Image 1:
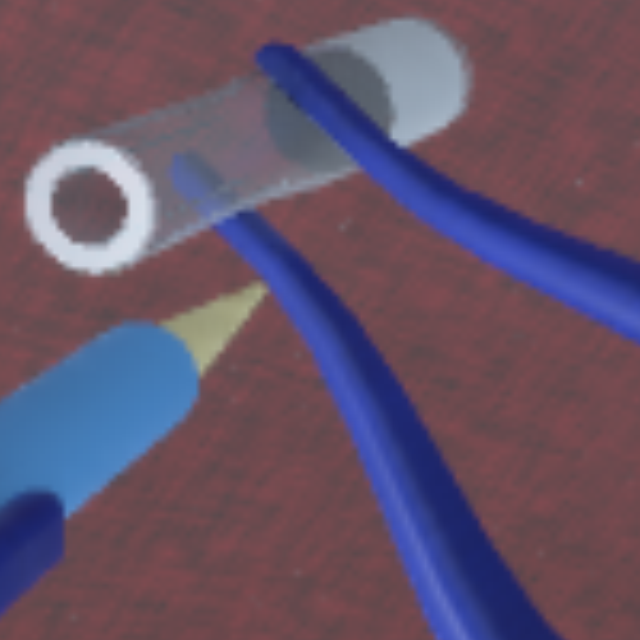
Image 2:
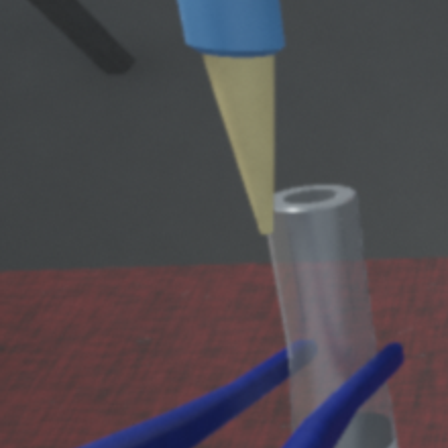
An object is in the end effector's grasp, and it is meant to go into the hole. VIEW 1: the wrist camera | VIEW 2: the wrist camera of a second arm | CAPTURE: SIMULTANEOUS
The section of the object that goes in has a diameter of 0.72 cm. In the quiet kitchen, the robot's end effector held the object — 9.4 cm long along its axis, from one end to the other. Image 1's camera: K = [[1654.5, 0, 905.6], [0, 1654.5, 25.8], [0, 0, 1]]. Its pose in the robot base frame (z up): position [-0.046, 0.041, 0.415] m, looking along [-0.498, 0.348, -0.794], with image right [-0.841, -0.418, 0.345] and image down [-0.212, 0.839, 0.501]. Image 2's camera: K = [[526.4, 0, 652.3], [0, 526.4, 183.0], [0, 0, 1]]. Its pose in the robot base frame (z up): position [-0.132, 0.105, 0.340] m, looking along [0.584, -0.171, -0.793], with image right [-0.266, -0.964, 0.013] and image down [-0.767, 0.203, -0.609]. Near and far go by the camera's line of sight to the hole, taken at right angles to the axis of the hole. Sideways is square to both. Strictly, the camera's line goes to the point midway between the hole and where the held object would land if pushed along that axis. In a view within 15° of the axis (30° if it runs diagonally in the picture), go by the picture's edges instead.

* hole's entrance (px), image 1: (88, 206)
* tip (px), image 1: (258, 290)
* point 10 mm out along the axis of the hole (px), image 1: (25, 232)
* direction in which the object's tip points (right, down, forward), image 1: [-0.01, -0.12, 0.99]
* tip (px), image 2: (267, 231)
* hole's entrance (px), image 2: (310, 196)
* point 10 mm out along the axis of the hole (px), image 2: (302, 140)
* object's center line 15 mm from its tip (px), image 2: (251, 130)
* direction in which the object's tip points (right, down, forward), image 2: [-0.13, 0.92, 0.37]
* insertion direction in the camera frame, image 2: [-0.05, 0.96, 0.29]
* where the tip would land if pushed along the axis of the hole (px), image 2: (268, 239)
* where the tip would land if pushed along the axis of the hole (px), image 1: (264, 287)

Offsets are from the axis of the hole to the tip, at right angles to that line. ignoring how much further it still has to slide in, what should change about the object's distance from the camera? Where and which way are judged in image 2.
make it farther

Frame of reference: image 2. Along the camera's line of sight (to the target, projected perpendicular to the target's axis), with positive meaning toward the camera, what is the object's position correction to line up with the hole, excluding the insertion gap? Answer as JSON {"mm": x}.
{"mm": -18.6}

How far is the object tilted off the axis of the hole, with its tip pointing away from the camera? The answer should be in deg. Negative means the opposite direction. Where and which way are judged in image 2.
7

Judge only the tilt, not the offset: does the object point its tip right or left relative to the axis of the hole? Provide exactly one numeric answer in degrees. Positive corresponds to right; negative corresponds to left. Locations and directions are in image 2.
-1

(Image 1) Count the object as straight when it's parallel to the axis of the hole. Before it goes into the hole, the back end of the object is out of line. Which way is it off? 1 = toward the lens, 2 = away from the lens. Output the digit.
1

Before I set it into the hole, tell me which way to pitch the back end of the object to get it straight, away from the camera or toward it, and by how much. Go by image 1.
Away from the camera by 6°
